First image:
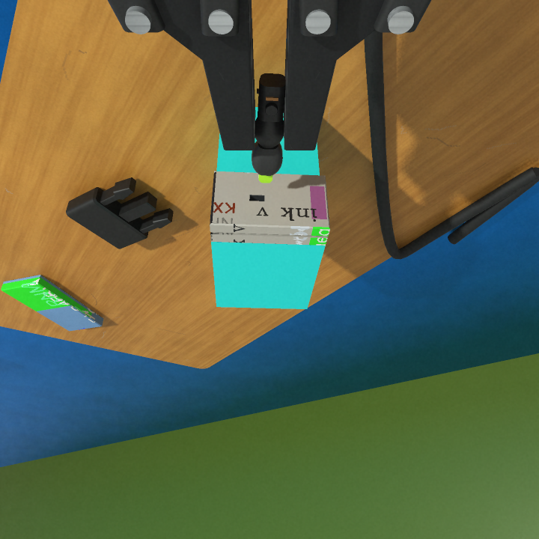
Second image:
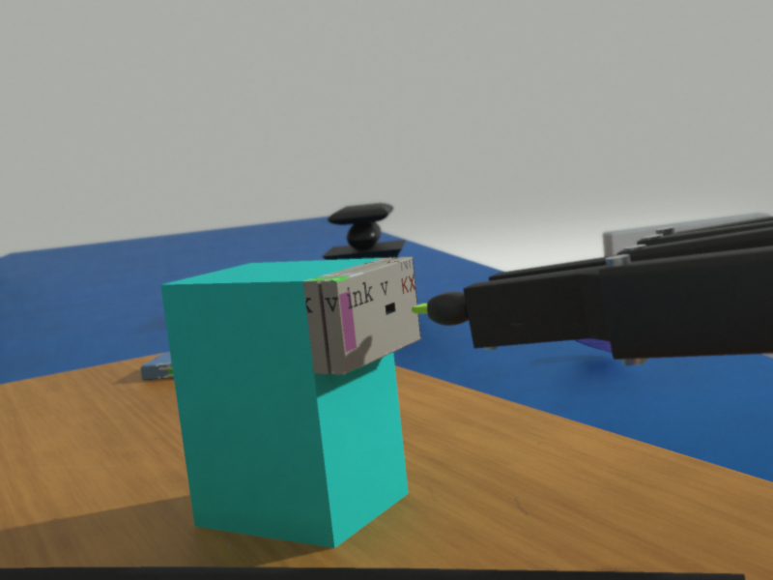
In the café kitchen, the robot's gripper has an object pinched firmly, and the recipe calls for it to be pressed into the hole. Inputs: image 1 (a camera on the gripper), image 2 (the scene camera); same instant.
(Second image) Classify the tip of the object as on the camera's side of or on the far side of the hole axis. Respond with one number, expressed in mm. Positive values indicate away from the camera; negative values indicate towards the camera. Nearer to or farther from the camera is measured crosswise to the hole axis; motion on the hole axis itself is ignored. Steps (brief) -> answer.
The second image: tip at [414, 308], hole at [390, 308]
The first image: tip at [265, 181], hole at [257, 198]
Let g be the gap along the axis, d the offset away from the second image's camera, and s the offset downward in the second image
s ≈ 0.1 mm
In the second image it looks 5.8 mm out along the axis: 0.86 g + 0.51 d = 5.8
In the first image it looks 2.2 mm across the axis (right is positive): -0.99 d + 0.16 s = 2.2
Solving: g = 8.1 mm, d = -2.2 mm
Final answer: -2.2
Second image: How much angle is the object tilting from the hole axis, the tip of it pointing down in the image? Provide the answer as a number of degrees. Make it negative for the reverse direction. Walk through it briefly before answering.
Tip at [414, 308]
10 mm back along its center line: [450, 308]
If it were straight, that would be at [450, 308]
The difference has a component of 0.0 px up in the image
At about 4.19 px/mm, that's 0.0 / 4.19 = 0.0 mm
Its tail end leans asin(0.0 / 10) = 0° that way
Final answer: 0
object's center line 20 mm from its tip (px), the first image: [269, 129]
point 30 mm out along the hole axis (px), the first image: [261, 122]
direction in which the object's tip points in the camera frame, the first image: [-0.06, 0.53, 0.85]
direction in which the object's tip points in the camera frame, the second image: [-0.86, 0.02, 0.52]
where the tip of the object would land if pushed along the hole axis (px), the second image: [385, 308]
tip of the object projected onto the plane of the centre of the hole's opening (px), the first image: [263, 199]
